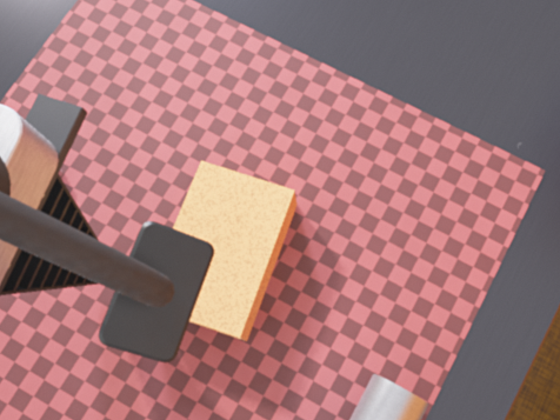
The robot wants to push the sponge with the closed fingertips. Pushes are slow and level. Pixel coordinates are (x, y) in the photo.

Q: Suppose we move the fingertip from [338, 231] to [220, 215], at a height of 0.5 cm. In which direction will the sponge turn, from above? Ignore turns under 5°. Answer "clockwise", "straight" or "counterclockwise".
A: counterclockwise
